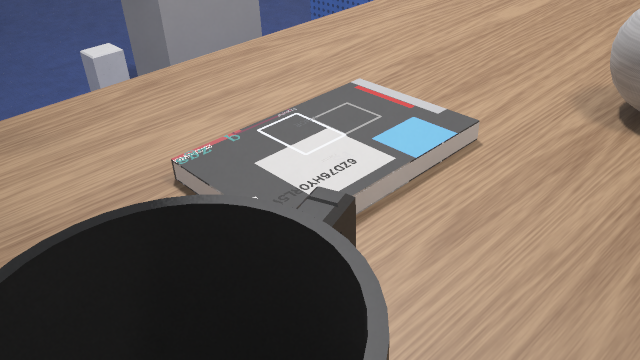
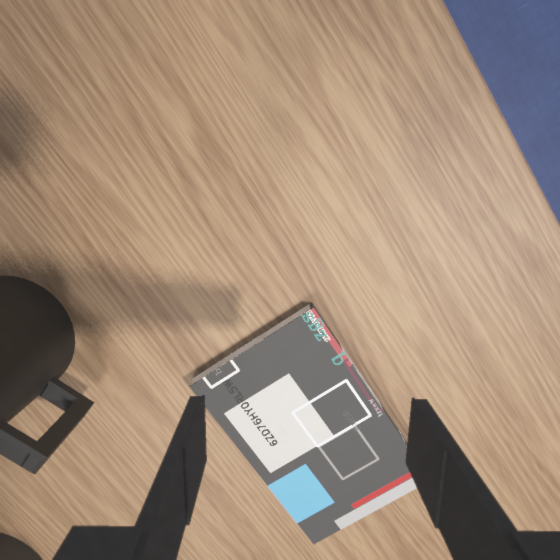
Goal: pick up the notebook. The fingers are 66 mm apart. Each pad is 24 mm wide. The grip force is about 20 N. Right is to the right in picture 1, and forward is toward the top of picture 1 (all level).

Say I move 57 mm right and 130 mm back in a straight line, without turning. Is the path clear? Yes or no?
Yes
